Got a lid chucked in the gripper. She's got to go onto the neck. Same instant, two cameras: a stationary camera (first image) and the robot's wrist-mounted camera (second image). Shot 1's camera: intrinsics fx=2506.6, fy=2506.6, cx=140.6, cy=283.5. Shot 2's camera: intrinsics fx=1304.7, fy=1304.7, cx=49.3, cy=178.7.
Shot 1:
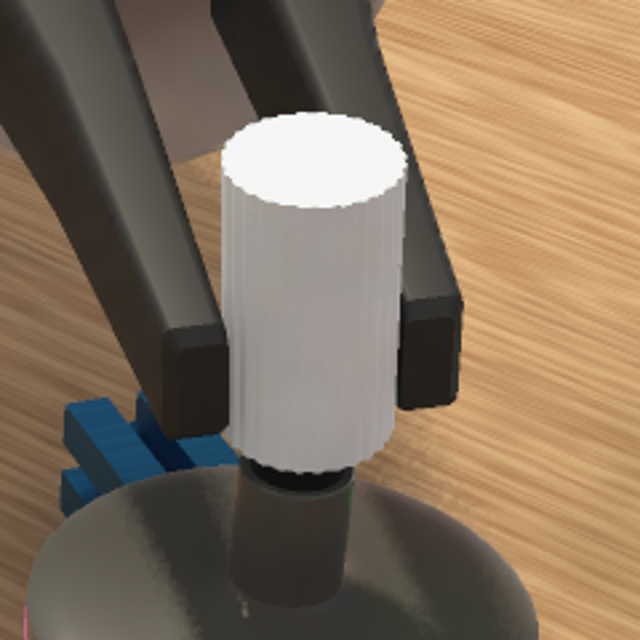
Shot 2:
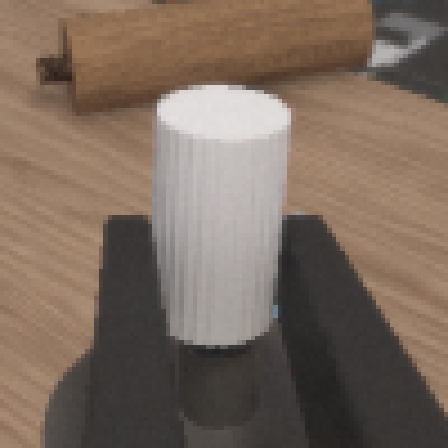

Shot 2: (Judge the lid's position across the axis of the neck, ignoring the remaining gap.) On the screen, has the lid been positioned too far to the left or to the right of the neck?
It has been positioned too far to the left.

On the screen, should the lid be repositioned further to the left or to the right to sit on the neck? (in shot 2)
It should be repositioned further to the right.

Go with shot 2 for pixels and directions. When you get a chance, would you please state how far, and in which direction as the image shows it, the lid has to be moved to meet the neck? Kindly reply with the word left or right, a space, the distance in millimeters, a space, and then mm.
right 1 mm

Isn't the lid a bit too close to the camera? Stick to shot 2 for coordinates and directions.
Yes

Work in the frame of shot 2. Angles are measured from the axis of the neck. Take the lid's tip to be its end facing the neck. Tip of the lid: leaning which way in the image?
Left

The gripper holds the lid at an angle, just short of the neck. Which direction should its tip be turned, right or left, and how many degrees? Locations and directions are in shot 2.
Right, 5 degrees

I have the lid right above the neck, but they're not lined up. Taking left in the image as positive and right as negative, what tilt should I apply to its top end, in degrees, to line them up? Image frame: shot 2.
5°

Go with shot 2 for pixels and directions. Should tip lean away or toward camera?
away

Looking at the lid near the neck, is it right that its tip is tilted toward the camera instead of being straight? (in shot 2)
Yes
